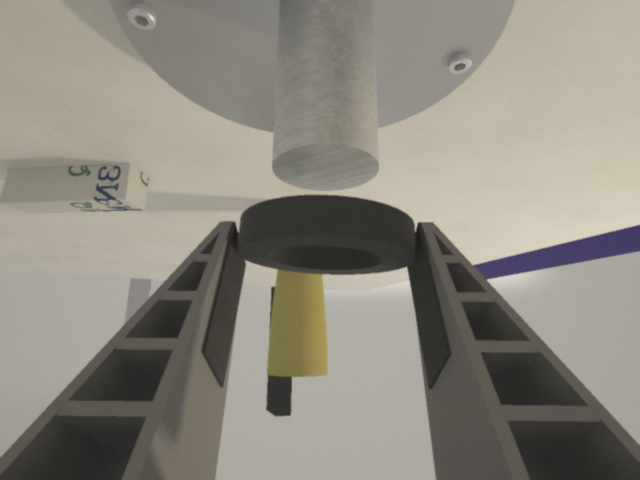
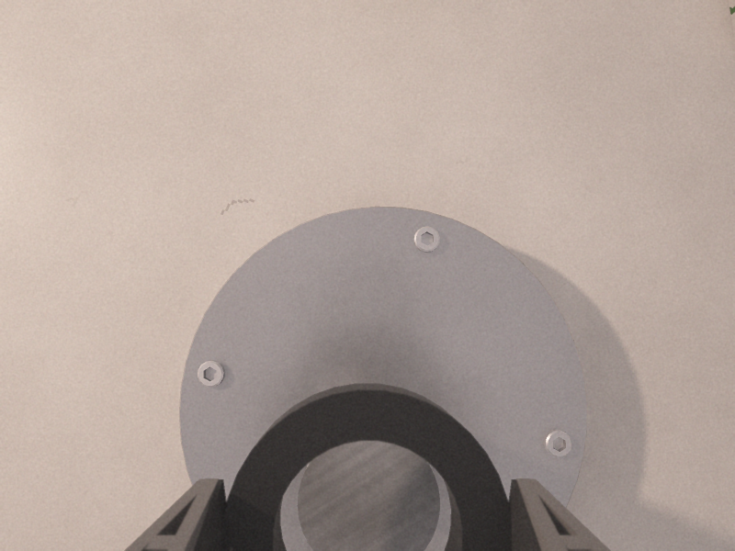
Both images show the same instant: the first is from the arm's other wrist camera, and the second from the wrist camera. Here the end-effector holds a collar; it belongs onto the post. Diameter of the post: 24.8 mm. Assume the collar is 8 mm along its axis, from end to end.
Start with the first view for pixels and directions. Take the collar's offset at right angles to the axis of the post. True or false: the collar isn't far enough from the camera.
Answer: False
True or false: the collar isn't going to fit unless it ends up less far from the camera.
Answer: True
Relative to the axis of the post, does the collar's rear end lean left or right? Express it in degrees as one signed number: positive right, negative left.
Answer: -2.1
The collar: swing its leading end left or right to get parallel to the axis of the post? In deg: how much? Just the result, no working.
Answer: Left, 2.1°
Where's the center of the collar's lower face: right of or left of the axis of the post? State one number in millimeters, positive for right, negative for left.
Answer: 0.4
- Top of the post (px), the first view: (325, 170)
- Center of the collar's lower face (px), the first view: (327, 226)
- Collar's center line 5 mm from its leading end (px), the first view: (326, 247)
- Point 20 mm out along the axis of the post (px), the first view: (325, 254)
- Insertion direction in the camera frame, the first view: [0.01, -0.97, 0.26]
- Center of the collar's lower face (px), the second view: (366, 515)
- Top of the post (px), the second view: (368, 503)
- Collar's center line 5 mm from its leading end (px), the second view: (367, 529)
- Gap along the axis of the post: 12.8 mm
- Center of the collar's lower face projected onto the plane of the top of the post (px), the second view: (366, 488)
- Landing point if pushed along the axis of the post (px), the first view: (327, 175)
